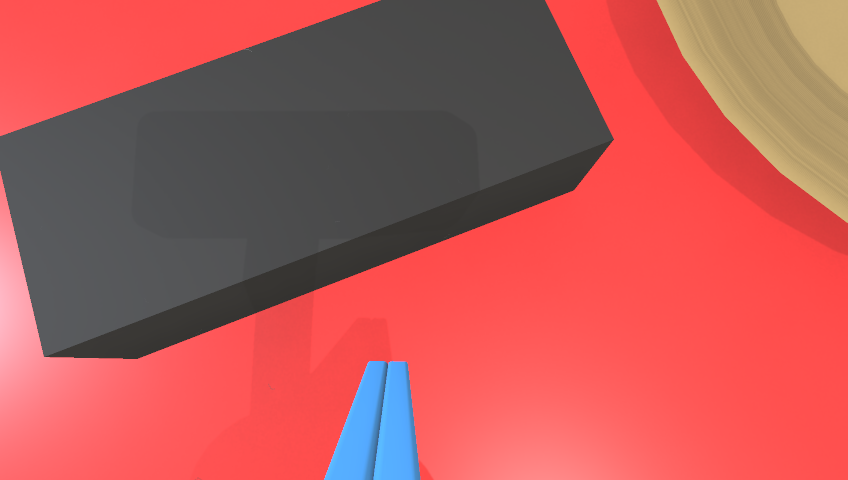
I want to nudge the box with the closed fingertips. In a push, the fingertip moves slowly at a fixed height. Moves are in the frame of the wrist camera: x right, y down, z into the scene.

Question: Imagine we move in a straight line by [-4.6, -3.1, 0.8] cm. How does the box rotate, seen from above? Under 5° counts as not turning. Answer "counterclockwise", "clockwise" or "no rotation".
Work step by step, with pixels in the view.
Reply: The push goes from [389, 380] to [189, 237].
In the view, it goes mostly left.
The center of mass is at [316, 167]. Projected to the push's height, it's at [304, 147].
The push's line passes below the center of mass.
Pushing left, below the center of mass, turns it clockwise.
Answer: clockwise

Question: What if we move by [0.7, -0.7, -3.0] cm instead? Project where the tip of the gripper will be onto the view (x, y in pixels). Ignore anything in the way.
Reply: [421, 383]

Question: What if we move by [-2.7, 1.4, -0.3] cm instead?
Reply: [258, 450]
